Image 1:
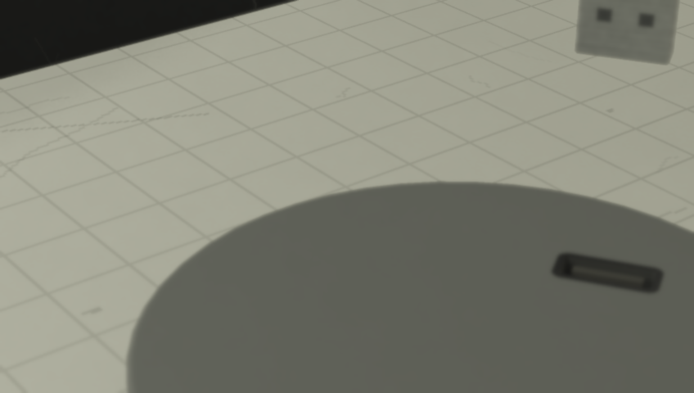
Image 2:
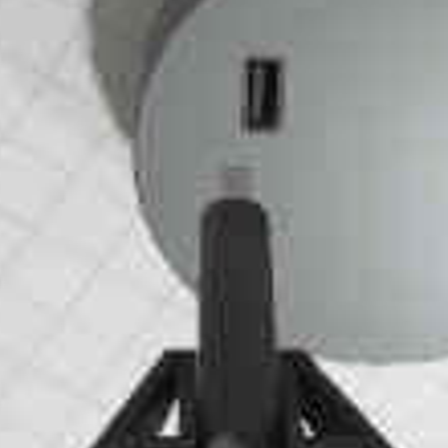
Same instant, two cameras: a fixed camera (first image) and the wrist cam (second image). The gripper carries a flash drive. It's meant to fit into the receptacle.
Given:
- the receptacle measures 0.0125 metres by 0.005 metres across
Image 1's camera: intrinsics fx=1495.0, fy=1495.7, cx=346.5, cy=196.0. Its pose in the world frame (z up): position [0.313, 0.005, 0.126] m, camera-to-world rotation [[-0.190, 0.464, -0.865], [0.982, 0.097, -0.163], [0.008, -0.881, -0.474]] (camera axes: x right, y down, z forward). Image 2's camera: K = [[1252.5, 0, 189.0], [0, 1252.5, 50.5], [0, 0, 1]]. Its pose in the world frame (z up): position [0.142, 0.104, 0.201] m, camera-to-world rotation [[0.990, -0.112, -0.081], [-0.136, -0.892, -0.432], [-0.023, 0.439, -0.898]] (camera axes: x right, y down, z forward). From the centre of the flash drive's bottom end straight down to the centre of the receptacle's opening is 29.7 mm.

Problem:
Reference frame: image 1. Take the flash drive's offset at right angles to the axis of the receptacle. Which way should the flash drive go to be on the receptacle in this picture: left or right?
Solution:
right
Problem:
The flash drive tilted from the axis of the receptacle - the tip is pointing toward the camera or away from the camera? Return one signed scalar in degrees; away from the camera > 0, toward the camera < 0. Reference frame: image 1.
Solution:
0
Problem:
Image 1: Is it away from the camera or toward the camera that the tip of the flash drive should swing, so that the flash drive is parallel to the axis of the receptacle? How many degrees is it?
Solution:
0°
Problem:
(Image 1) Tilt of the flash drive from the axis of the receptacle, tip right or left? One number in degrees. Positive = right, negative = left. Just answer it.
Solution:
0
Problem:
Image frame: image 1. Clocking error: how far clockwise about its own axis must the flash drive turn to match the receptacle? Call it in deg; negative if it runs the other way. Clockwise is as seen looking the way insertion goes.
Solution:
0
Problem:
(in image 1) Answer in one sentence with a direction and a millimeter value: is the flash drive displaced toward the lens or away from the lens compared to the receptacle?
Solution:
It is displaced 5.2 mm away from the lens.
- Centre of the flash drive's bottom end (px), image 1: (623,53)
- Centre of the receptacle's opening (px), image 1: (607,272)
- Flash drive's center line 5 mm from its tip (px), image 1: (627,16)
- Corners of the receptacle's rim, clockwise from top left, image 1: (565,255), (656,271), (651,290), (558,273)
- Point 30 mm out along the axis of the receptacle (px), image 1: (629,67)
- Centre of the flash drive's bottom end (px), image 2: (233,202)
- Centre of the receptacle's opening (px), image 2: (263,94)
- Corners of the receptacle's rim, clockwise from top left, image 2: (248,60), (279,60), (277,128), (247,128)
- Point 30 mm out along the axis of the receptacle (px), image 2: (269,195)
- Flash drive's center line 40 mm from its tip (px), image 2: (236,396)
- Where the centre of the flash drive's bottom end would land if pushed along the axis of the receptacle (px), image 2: (232,102)
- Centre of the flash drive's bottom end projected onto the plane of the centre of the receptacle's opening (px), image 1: (603,252)
